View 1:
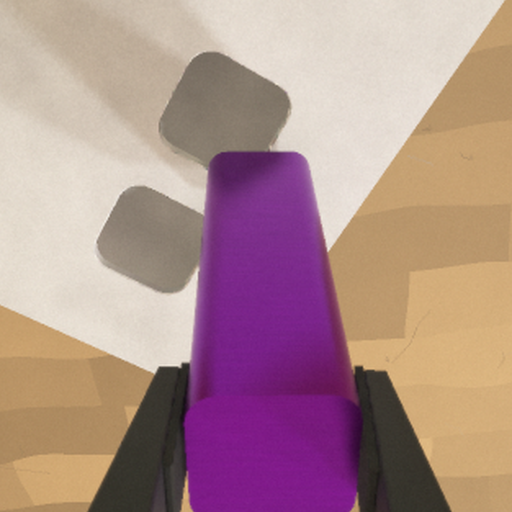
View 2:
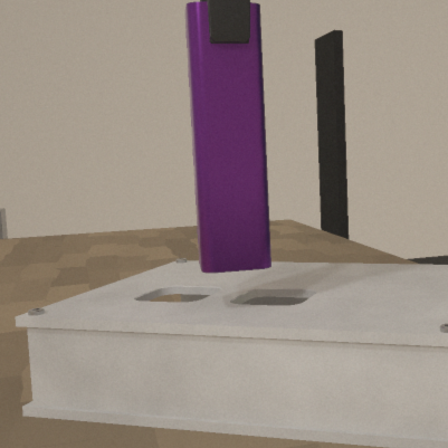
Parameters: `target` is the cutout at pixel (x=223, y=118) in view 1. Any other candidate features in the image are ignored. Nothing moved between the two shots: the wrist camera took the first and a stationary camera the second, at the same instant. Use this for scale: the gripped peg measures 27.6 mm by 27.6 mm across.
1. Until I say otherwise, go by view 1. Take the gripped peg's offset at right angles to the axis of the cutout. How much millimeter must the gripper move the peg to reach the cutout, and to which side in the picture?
11 mm to the left

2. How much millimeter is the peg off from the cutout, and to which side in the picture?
11 mm to the right

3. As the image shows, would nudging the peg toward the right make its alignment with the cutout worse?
Yes

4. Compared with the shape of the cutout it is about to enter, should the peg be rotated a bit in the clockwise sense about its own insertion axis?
Yes

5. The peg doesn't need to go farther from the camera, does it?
No, it doesn't.

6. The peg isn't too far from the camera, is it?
Yes, it is.
